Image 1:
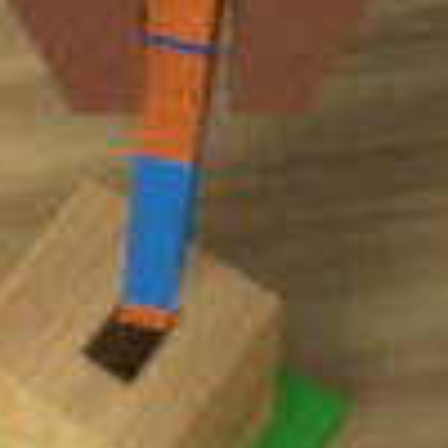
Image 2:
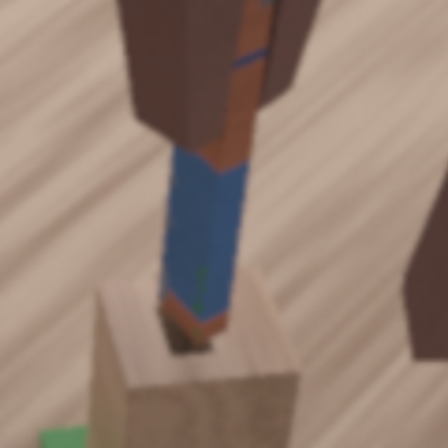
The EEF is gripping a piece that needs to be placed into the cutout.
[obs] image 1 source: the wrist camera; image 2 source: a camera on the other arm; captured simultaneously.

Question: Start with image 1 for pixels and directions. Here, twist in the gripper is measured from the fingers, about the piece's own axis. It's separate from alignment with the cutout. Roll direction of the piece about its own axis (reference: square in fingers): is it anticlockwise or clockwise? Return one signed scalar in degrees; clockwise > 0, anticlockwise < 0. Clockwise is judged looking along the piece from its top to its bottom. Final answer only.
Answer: 12
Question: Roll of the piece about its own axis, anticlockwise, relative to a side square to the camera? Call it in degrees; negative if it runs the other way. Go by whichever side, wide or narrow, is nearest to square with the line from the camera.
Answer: -6
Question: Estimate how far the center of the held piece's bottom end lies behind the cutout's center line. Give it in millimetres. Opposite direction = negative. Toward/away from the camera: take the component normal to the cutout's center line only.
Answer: 2.4
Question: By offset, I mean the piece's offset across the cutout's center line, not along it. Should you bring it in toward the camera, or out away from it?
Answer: In toward the camera
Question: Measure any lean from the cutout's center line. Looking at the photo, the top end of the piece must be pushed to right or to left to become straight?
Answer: left
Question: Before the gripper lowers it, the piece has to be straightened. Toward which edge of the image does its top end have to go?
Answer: Left
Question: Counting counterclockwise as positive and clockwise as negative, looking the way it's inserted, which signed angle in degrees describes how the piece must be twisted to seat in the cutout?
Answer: -23°
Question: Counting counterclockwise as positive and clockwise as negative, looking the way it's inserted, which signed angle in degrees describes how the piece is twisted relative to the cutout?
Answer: 23°
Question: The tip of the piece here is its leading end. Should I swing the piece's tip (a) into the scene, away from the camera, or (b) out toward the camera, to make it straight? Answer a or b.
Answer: a
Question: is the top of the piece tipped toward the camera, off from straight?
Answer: no
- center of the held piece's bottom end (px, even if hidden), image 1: (154, 285)
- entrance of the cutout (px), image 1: (136, 328)
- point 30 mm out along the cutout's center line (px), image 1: (123, 198)
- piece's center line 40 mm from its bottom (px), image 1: (181, 61)
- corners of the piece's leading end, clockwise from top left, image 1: (145, 244), (181, 252), (163, 327), (126, 319)
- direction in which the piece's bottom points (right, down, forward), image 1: [-0.07, 0.54, 0.84]
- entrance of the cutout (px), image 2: (183, 328)
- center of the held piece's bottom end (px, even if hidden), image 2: (191, 318)
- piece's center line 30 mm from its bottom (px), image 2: (210, 157)
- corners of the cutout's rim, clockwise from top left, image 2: (153, 305), (196, 301), (215, 352), (171, 357)
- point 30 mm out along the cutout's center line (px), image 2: (202, 156)
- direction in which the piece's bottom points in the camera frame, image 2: [0.05, 0.66, 0.75]
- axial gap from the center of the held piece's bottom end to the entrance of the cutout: 4.8 mm
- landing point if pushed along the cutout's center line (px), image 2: (188, 343)
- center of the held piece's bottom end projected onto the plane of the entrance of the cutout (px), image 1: (155, 304)
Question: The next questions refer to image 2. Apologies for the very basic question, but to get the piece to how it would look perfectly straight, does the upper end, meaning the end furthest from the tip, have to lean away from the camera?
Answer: Yes
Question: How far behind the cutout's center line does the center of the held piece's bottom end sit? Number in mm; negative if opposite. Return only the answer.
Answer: -3.1
